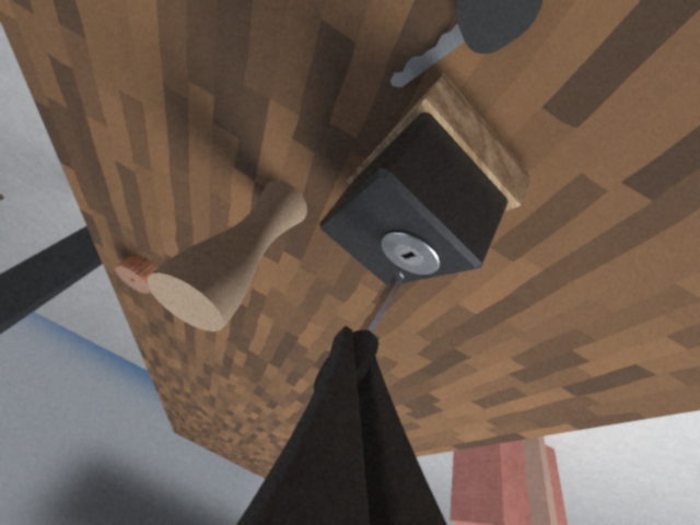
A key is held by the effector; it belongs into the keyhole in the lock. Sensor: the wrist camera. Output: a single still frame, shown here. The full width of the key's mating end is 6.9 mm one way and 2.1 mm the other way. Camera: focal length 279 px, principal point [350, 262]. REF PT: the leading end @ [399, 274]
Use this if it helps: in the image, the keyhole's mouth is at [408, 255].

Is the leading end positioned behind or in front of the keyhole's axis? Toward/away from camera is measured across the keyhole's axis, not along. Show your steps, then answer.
Leading end at [399, 274], keyhole at [408, 255]
Gap along the axis ≈ 7.8 mm
Pushed straight in, it lands at [408, 259]
Its miss has a component of 4.0 px away from the viewer
Scale that way ≈ 1.24 px/mm
Offset = 4.0 / 1.24 = 3.2 mm
=> Behind

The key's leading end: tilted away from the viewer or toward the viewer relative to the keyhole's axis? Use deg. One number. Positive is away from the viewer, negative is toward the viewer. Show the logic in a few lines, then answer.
Leading end at [399, 274]
30 mm back along its center line: [363, 333]
If it were straight, that would be at [363, 337]
The difference has a component of 2.7 px toward the viewer
At about 0.64 px/mm, that's 2.7 / 0.64 = 4.2 mm
Its back end leans asin(4.2 / 30) = 8° that way, so its leading end points away from the viewer
=> 8
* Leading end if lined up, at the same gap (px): [400, 270]
